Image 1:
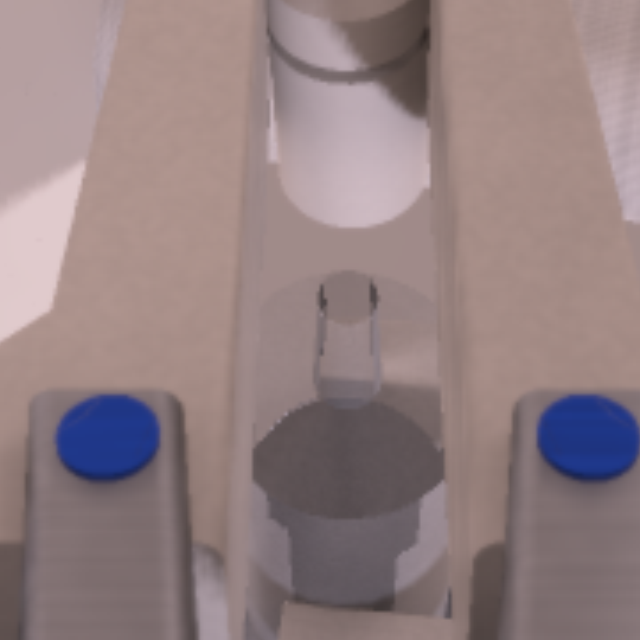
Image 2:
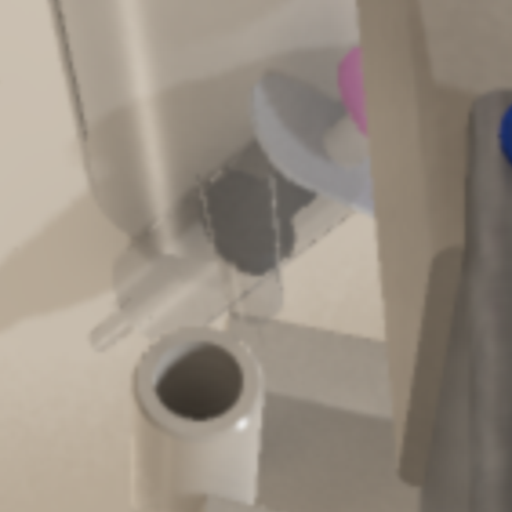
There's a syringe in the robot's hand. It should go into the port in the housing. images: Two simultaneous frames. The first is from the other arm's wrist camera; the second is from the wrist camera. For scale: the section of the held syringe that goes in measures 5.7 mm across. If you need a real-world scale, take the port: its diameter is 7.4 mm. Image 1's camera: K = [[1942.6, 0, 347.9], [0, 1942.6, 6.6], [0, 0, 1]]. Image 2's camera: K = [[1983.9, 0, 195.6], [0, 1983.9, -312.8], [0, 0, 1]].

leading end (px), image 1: (348, 297)
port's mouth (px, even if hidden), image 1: (353, 169)
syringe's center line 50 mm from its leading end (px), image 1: (346, 515)
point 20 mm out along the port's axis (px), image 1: (358, 319)
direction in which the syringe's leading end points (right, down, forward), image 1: [0.00, -0.55, -0.84]
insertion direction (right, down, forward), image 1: [-0.02, -0.66, -0.75]
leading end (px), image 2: (255, 301)
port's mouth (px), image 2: (198, 380)
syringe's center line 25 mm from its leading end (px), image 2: (220, 78)
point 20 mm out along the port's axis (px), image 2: (205, 225)
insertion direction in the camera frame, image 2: [-0.03, 0.80, 0.60]
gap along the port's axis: 10.5 mm
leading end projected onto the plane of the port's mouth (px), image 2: (249, 379)
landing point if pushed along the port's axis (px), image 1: (344, 216)
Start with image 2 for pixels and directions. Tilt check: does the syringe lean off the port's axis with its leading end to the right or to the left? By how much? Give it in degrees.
right, 8.3 degrees
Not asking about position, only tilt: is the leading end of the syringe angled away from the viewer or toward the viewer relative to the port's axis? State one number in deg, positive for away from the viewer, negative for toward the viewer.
-2.0
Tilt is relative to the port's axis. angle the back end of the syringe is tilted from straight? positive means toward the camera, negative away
-2.0°
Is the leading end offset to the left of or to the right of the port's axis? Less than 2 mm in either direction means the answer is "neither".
right
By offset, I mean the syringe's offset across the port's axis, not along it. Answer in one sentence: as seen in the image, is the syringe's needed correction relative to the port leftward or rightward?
Its needed correction is leftward.
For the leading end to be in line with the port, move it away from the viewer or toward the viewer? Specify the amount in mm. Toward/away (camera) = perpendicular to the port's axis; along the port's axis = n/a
toward, 0.4 mm
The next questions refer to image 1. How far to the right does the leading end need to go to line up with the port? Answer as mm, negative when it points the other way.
0.8
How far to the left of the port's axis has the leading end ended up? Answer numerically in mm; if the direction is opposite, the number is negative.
0.8
